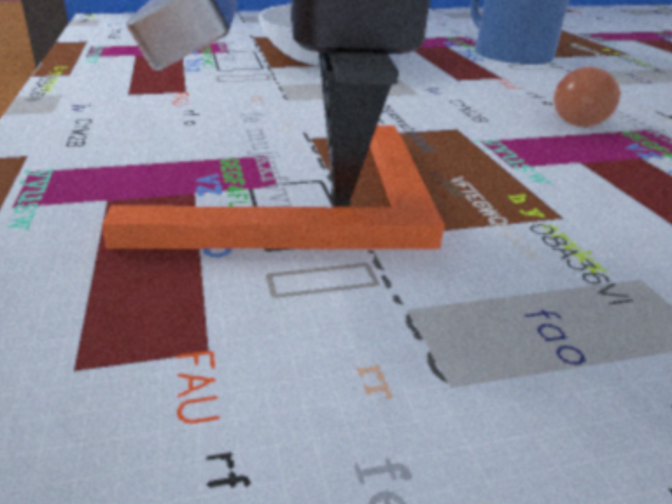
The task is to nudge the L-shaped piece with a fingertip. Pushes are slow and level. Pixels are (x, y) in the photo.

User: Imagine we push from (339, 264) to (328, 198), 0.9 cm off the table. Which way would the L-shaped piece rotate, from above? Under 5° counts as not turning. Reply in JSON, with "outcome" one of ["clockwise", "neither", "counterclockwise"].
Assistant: {"outcome": "neither"}
